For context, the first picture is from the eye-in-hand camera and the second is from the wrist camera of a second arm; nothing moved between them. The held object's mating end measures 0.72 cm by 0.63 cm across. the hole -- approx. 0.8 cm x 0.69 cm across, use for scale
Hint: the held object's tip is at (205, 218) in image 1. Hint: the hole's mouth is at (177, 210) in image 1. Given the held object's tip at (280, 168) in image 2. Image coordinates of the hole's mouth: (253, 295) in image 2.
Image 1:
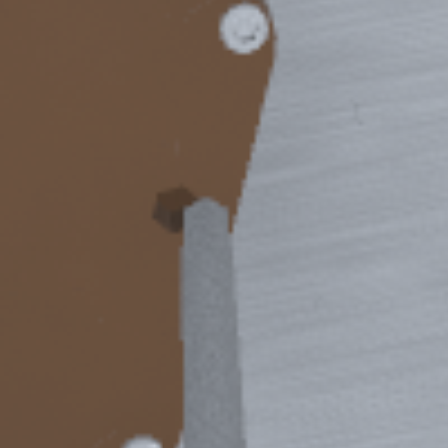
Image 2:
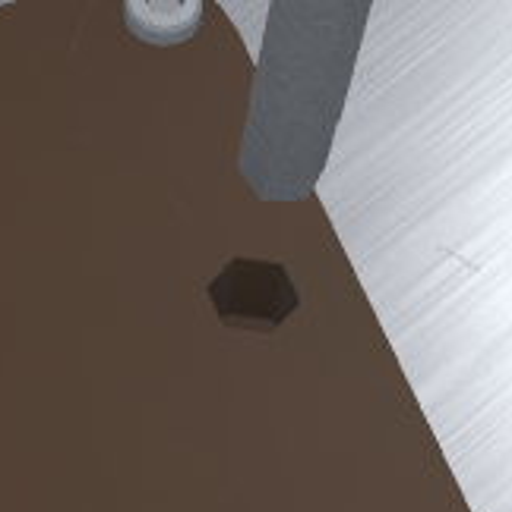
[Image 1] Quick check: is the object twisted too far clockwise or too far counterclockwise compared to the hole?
counterclockwise
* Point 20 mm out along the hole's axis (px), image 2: (275, 152)
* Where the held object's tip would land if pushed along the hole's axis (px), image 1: (202, 189)
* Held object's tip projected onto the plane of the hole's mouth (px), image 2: (268, 247)

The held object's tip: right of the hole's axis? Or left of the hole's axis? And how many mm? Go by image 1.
4.0 mm right

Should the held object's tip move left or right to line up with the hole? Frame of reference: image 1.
Left
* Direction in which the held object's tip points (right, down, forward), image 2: [-0.05, 0.30, 0.95]
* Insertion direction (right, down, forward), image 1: [-0.02, -0.50, 0.87]
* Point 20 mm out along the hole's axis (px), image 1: (182, 264)
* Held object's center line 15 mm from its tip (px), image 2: (304, 68)

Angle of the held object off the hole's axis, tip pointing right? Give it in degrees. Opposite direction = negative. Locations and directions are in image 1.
2

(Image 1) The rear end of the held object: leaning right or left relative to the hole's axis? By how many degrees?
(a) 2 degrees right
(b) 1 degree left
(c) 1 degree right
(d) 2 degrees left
d

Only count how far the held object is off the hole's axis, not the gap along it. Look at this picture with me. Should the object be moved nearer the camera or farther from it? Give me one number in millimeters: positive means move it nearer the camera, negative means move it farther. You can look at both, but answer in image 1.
-2.9 mm

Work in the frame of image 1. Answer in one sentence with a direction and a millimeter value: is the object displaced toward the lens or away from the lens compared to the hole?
It is displaced 2.9 mm toward the lens.

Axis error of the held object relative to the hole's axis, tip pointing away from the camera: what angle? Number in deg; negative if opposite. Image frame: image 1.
-5
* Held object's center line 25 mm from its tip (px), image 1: (209, 307)

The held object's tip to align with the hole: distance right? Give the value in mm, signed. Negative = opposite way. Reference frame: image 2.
-0.6

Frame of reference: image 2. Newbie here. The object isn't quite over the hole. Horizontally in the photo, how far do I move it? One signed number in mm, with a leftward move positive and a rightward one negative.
+0.6 mm

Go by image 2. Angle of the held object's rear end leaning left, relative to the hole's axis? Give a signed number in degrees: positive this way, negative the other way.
-2

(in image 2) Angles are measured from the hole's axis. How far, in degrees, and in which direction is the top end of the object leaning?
2° to the right

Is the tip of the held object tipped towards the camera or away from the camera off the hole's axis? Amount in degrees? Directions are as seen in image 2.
5 degrees away

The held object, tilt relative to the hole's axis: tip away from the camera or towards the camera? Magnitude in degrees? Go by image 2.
5 degrees away
